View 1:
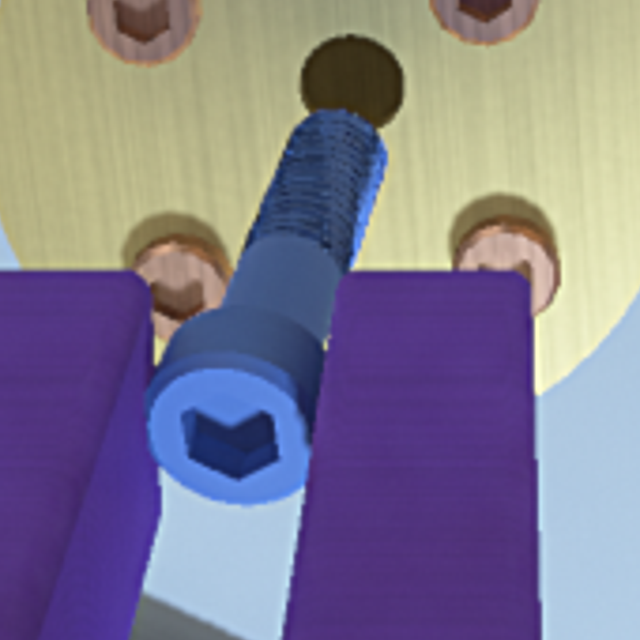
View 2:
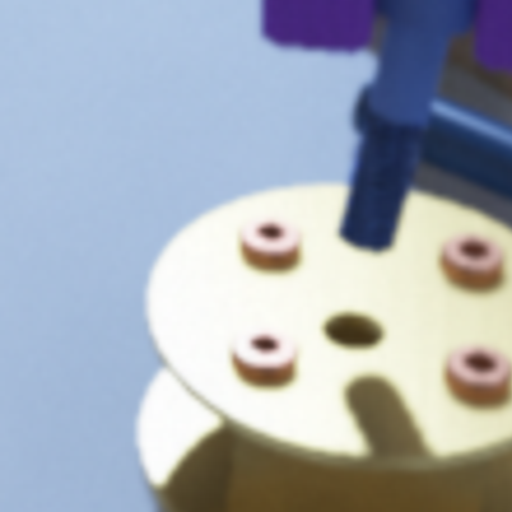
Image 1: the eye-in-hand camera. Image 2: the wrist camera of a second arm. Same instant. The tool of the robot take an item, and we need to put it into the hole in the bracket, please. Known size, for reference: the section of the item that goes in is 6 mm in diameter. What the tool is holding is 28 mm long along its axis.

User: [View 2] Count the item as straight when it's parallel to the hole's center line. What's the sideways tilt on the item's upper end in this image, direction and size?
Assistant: Right, 6.5°
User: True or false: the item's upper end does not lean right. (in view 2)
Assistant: false
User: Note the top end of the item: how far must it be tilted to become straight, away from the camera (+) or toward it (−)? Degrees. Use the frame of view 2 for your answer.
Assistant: -10.0°
